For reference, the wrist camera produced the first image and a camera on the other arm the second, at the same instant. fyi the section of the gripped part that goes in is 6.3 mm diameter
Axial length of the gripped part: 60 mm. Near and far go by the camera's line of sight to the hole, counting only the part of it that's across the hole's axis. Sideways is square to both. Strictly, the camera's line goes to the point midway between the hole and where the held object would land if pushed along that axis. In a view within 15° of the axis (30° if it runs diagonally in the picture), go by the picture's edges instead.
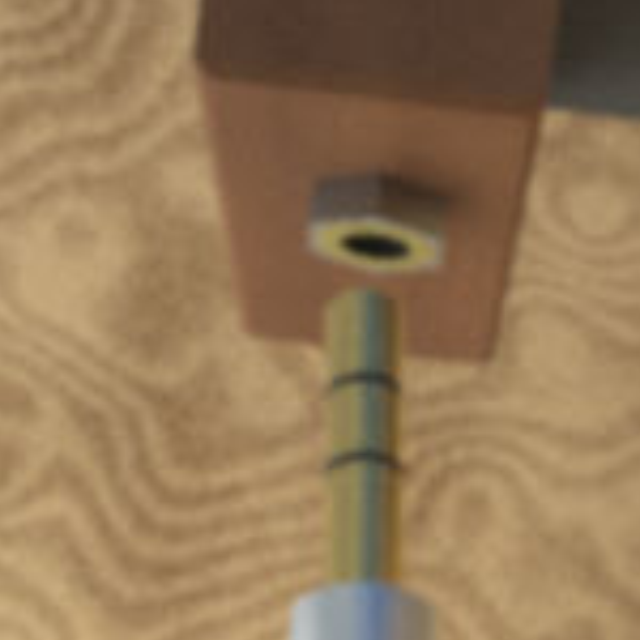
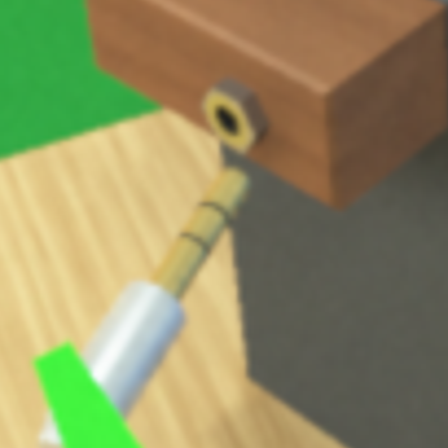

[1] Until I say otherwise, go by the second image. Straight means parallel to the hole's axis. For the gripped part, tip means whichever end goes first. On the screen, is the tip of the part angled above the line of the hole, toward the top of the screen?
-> Yes

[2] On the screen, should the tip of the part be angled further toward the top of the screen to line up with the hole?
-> No

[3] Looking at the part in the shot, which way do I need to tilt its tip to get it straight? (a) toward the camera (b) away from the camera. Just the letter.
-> a

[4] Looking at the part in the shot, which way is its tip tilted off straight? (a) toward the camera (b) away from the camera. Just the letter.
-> b

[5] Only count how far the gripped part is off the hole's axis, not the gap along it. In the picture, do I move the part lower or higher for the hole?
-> Move it higher in the picture.

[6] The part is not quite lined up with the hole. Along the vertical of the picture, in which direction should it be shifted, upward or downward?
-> Upward

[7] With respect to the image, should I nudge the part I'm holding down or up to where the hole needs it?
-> up

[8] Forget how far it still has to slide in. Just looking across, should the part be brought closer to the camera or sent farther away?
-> farther away
